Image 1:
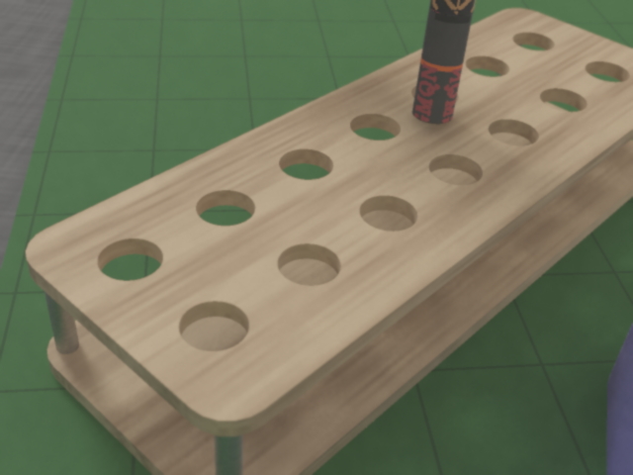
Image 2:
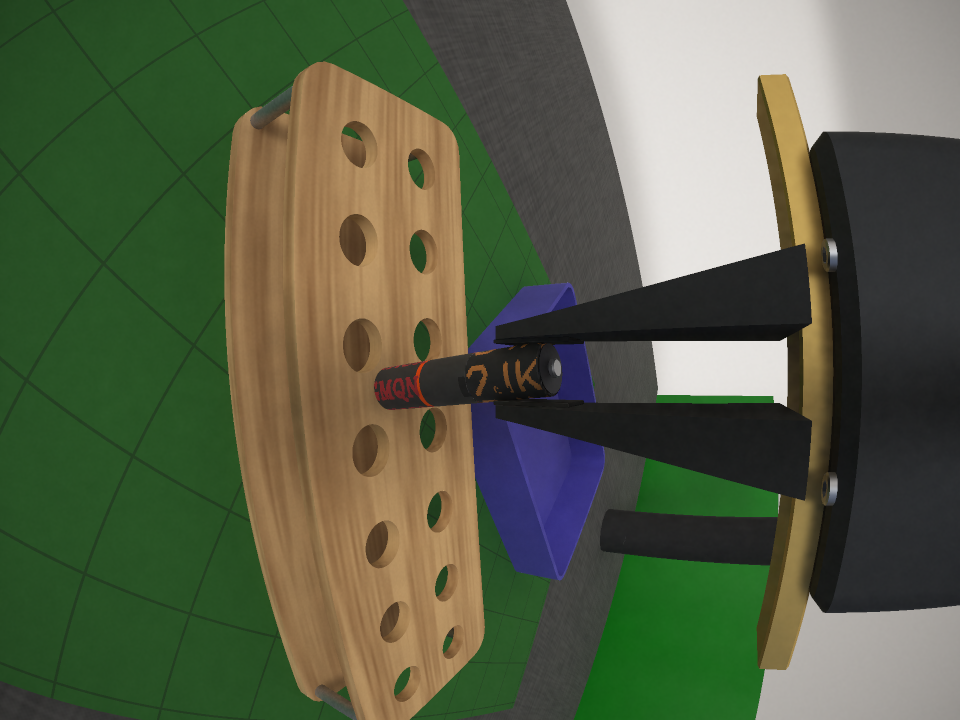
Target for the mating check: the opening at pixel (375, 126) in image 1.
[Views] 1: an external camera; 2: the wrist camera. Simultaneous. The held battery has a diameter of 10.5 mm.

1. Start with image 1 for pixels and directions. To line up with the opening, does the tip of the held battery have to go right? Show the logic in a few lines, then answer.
Tip at (432, 116), opening at (375, 126)
Gap along the axis ≈ 0.8 mm
Pushed straight in, it lands at (431, 118)
Its miss has a component of 54.4 px right
Scale that way ≈ 3.94 px/mm
Offset = 54.4 / 3.94 = 13.8 mm
Answer: No
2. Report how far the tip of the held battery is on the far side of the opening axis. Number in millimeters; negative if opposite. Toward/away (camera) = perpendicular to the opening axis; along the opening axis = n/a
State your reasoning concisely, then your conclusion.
Image 1: tip at (432, 116), opening at (375, 126)
Image 2: tip at (389, 388), opening at (371, 450)
Let g be the gap along the axis, d the offset away from image 1's camera, and s the offset to the right in image 1
s ≈ 13.8 mm
In image 1 it looks 4.3 mm out along the axis: 0.86 g + 0.52 d - 0.02 s = 4.3
In image 2 it looks 1.9 mm out along the axis: 0.72 g - 0.57 d + 0.41 s = 1.9
Solving: g = 0.8 mm, d = 7.5 mm
Answer: 7.5
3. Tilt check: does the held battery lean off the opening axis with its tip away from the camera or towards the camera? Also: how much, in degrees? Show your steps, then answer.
If it were straight, the held battery would be seen about 60° from end-on
It's seen about 68° from end-on
Its back end leans 68 - 60 = 8° away from the camera, so its tip points towards the camera
Answer: Towards, 8 degrees
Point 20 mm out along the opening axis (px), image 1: (384, 54)
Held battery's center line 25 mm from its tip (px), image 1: (449, 20)
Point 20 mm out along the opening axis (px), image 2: (438, 460)
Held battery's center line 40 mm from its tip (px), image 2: (532, 370)
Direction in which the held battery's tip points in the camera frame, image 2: [-0.82, 0.11, 0.56]
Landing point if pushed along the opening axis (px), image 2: (386, 388)
